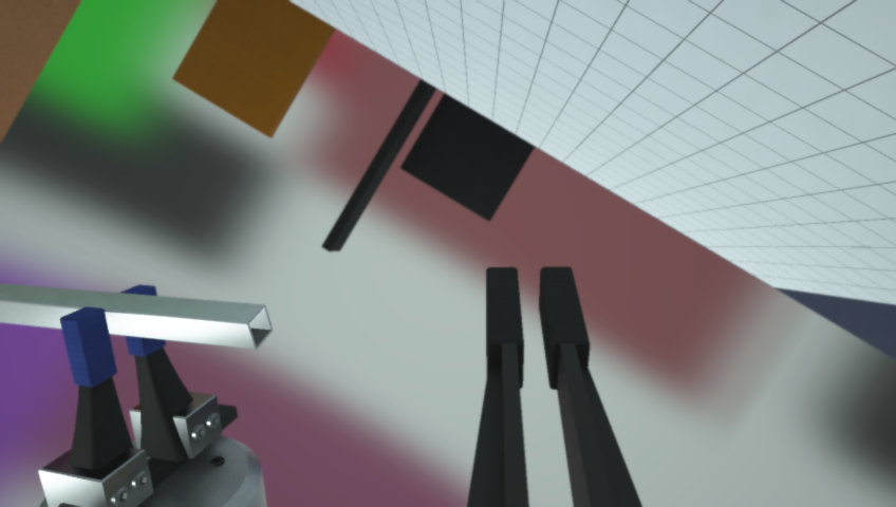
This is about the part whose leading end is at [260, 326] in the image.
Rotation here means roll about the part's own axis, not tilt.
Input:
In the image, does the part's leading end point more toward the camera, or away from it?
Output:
toward

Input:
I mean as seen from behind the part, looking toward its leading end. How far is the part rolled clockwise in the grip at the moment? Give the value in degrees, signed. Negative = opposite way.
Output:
14

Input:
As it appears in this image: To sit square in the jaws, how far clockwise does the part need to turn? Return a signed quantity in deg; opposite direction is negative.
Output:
14

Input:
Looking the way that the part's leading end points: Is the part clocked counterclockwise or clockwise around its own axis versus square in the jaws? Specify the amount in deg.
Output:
clockwise, 14 degrees

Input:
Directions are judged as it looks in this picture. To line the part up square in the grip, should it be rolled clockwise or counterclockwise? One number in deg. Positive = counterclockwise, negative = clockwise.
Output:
-14
